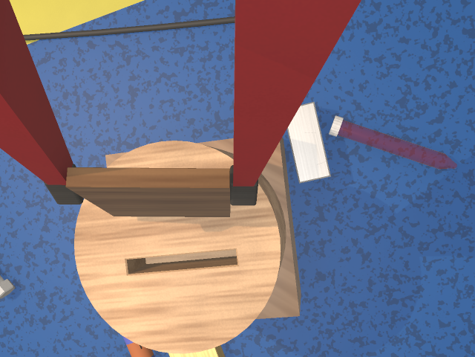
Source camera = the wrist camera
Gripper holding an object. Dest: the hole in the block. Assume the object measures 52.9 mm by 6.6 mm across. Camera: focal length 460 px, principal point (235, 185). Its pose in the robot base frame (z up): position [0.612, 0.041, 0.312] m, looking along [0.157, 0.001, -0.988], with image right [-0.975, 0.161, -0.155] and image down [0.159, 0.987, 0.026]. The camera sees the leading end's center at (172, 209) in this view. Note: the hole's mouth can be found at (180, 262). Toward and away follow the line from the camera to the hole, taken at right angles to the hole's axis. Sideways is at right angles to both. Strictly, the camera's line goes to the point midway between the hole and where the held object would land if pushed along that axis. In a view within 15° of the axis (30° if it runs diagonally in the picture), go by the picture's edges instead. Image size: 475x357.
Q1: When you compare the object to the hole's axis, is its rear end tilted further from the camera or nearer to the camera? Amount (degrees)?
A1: nearer, 15°
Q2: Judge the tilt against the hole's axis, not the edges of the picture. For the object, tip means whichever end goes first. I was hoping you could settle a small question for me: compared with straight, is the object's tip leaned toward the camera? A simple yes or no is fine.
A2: No
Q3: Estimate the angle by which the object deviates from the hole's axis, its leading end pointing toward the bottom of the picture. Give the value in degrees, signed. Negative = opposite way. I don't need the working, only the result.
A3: 9
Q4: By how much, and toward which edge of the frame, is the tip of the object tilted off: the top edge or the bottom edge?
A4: 9° toward the bottom edge
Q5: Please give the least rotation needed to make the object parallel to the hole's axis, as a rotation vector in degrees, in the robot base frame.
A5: [-12, 11, 0]
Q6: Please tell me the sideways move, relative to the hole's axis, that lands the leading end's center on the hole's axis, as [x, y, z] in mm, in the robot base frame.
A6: [1.7, 25.1, 0.0]
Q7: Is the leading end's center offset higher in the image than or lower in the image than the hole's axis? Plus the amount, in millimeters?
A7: higher, 23.5 mm
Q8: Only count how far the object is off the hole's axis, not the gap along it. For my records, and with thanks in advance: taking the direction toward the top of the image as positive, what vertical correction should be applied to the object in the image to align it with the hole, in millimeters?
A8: -23.5 mm
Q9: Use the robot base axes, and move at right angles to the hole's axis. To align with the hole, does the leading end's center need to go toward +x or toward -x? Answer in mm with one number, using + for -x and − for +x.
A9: -1.7
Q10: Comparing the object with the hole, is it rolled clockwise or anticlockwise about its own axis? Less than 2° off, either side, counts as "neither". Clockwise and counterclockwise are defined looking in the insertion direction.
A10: clockwise
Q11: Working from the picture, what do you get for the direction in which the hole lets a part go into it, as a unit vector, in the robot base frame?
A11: [0.00, 0.00, -1.00]
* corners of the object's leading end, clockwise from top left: (114, 202), (230, 203), (230, 217), (113, 216)
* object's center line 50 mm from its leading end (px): (154, 186)
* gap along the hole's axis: 5.2 mm
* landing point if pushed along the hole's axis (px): (175, 208)
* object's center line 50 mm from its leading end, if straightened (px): (130, 221)
